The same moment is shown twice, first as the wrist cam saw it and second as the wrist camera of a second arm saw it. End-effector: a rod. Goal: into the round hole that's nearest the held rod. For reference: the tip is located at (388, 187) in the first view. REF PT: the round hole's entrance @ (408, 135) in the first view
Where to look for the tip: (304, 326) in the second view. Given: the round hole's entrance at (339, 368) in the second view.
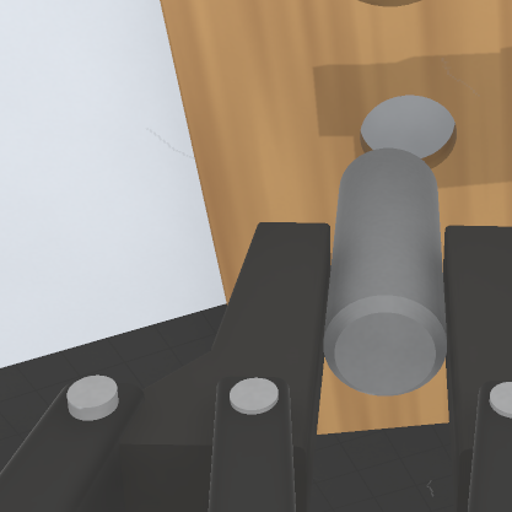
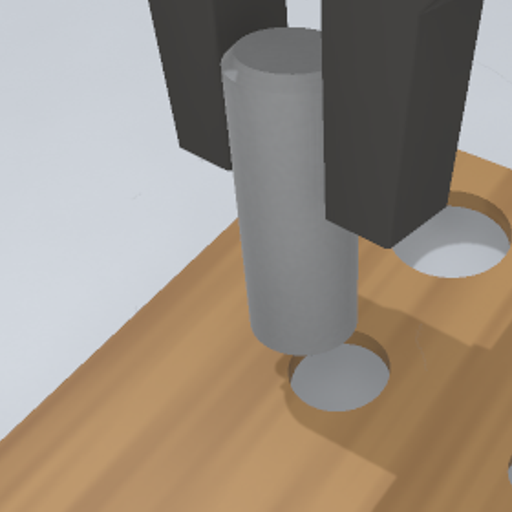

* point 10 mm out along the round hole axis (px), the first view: (412, 176)
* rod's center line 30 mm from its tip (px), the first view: (386, 310)
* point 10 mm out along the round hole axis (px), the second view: (334, 324)
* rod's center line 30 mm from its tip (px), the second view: (294, 123)
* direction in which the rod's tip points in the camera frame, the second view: [-0.05, 0.73, 0.69]
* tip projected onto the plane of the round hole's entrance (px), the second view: (311, 367)
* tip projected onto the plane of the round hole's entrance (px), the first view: (386, 148)

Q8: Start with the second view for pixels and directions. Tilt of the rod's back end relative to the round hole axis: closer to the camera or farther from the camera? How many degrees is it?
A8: farther, 8 deg

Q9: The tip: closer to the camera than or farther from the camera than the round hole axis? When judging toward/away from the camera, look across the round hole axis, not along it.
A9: farther

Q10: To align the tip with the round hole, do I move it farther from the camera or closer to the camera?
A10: closer

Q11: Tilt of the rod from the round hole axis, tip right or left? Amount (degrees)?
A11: left, 4 deg

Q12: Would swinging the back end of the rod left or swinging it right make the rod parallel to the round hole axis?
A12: left
